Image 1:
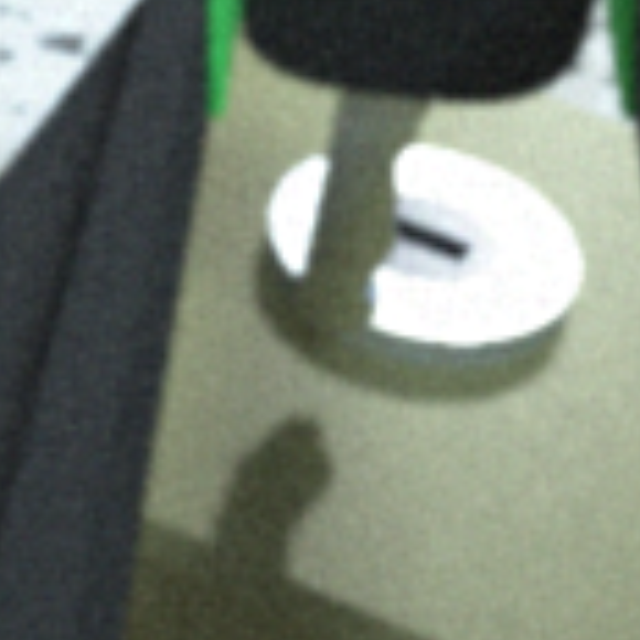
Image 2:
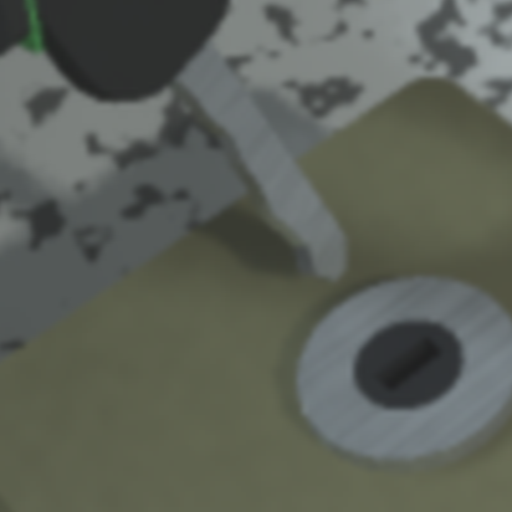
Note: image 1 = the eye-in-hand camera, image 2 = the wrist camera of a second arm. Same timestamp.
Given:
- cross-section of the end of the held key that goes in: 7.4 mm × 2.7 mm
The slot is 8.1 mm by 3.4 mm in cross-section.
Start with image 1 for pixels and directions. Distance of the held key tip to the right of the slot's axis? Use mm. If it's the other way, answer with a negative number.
-5.8
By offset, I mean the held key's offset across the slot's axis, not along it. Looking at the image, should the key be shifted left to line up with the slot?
No
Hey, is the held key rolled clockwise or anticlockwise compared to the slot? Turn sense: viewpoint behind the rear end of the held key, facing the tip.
anticlockwise
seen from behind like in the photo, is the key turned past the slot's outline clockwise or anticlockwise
anticlockwise
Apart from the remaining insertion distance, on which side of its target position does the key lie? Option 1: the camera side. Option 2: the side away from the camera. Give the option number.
1
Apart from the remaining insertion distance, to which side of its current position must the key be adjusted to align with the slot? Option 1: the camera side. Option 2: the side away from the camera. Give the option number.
2
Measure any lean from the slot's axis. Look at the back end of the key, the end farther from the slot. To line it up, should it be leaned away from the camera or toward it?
Away
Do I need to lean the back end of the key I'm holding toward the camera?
No.
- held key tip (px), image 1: x=337, y=316
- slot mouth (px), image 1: x=424, y=238
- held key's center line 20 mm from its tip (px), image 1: x=371, y=175
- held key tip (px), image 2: x=333, y=274
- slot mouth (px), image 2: x=408, y=364
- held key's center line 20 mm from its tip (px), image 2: x=245, y=148
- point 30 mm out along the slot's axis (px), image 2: x=353, y=187
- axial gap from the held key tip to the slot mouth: 1.6 mm
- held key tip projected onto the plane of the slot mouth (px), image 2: x=336, y=282
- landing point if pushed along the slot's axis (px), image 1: x=334, y=333
